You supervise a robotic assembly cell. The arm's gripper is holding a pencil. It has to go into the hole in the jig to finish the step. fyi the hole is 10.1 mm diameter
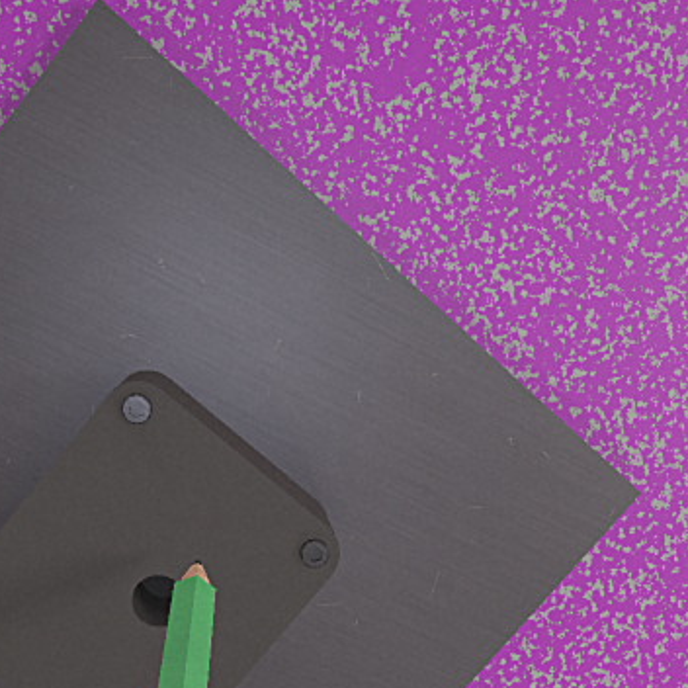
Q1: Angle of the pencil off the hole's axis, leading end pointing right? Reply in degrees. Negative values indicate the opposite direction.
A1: 1.8
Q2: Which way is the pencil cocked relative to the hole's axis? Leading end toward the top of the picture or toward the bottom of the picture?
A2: up
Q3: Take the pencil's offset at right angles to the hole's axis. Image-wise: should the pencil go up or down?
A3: Down
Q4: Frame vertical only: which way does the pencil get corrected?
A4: Toward the bottom
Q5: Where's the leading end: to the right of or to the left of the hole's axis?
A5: right
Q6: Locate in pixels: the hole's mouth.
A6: (158, 601)
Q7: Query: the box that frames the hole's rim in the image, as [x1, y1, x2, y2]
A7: [131, 575, 185, 626]
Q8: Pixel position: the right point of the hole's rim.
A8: (185, 600)
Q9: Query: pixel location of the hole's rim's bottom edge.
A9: (159, 626)
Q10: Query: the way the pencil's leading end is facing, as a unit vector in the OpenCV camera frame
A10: [-0.06, -0.46, 0.88]
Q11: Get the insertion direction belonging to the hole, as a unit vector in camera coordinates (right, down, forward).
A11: [-0.09, -0.28, 0.96]
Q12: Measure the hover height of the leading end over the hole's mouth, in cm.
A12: 1.1 cm
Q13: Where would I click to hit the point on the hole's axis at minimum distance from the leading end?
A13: (155, 616)
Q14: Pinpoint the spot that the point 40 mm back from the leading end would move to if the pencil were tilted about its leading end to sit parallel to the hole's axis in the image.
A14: (190, 623)
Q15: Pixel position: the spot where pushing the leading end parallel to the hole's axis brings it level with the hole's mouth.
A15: (199, 549)
